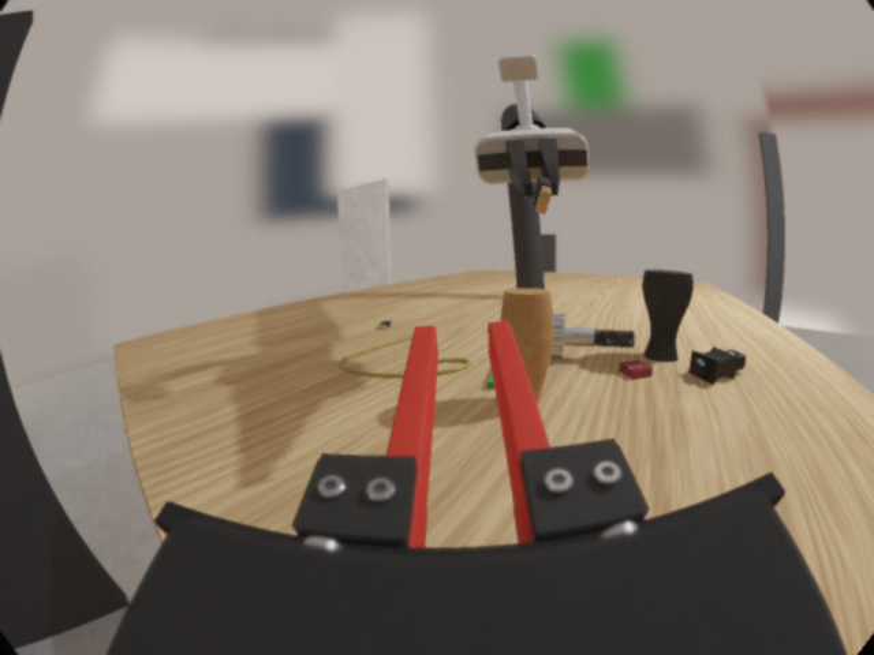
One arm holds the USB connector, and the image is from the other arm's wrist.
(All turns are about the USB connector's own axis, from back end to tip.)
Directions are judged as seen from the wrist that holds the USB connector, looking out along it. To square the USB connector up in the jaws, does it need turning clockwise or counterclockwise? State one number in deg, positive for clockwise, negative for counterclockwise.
19

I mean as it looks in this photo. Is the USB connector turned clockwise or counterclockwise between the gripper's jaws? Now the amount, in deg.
clockwise, 19 deg

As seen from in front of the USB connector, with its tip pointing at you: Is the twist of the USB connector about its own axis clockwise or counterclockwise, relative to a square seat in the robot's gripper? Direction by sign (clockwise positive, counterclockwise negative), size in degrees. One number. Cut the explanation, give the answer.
19
